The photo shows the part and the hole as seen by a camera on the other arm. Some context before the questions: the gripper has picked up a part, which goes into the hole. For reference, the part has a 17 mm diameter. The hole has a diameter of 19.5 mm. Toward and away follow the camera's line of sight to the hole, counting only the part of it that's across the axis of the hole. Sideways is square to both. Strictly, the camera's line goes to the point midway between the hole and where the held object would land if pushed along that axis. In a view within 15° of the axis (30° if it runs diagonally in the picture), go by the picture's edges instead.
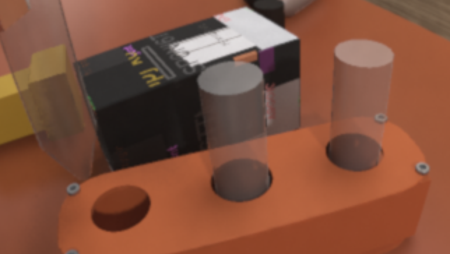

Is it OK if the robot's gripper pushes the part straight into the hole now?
No. Move the part 6 mm to the right and 5 mm nearer to the camera. Then slide it straight in.

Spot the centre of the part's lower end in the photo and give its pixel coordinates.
(84, 175)

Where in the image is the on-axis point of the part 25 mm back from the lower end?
(57, 104)

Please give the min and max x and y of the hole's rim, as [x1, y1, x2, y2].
[90, 185, 150, 231]

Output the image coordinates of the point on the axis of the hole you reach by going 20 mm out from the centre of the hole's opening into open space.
(101, 158)

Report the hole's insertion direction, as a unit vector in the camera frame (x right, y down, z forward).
[0.05, 0.77, 0.64]

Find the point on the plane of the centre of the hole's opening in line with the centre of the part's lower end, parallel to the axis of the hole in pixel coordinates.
(97, 205)

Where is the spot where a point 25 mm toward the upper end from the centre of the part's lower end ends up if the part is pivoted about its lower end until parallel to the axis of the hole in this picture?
(56, 105)

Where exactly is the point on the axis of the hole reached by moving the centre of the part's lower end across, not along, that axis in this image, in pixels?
(108, 177)
